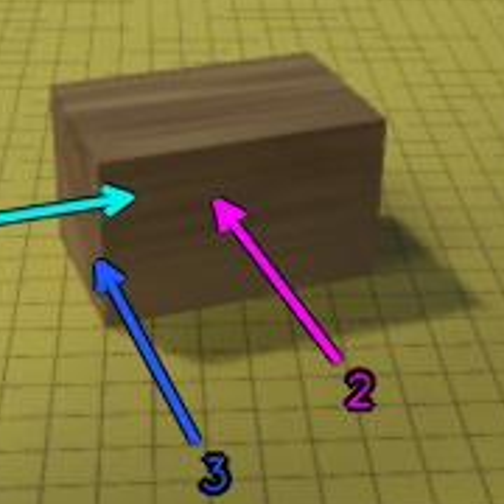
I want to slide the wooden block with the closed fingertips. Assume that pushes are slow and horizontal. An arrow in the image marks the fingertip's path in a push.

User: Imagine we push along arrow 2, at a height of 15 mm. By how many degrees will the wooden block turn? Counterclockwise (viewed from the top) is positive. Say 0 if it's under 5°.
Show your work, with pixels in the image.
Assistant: The push goes from [336, 359] to [219, 204].
In the image, it goes mostly up.
The center of mass is at [214, 180]. Projected to the push's height, it's at [214, 197].
The push's line passes through the center of mass.
Pushing up, through the center of mass, slides it with almost no turn.
Answer: 0
